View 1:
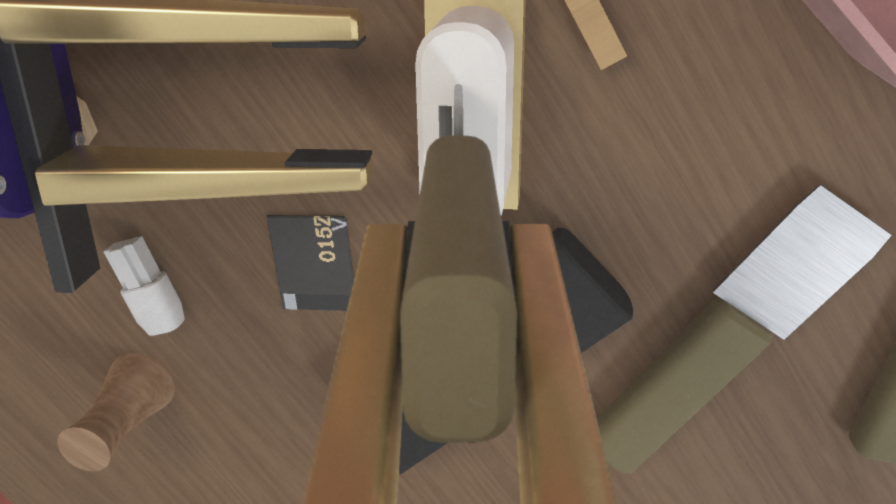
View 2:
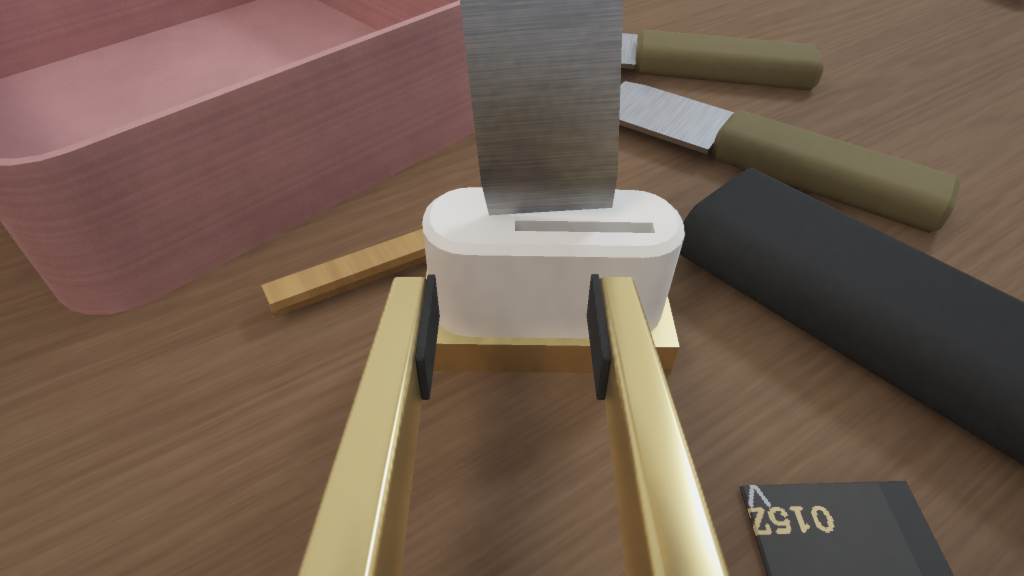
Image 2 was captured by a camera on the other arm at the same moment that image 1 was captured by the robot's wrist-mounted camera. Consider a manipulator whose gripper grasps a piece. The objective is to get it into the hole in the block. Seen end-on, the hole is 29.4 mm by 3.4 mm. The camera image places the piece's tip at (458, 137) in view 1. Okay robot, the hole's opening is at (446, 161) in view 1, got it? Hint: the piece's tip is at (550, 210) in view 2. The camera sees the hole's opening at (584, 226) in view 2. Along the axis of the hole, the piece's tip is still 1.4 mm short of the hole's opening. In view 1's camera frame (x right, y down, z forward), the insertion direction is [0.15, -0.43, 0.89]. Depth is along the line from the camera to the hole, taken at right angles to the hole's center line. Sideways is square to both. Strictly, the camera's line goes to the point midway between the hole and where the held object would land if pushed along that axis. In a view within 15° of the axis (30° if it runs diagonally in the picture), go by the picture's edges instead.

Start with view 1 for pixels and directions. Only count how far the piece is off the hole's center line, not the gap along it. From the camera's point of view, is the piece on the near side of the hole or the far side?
The near side.
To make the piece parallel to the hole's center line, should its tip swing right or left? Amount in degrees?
5 degrees right
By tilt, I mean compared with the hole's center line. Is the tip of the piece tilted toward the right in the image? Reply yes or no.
no
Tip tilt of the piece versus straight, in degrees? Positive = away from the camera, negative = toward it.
+8°
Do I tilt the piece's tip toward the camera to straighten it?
Yes.
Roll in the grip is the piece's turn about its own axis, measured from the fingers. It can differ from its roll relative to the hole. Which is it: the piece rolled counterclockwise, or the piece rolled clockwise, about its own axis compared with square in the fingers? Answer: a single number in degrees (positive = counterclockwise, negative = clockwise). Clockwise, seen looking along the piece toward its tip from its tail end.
0
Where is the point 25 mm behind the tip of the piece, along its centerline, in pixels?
(458, 162)
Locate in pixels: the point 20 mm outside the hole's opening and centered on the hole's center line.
(432, 190)
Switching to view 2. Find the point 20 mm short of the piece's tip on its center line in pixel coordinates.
(546, 121)
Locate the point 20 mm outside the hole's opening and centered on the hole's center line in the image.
(595, 144)
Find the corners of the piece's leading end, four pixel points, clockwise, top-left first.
(489, 213), (610, 205), (611, 207), (489, 215)
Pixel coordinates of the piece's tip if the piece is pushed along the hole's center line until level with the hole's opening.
(549, 215)
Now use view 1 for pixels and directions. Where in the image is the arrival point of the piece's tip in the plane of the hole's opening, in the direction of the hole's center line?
(459, 135)
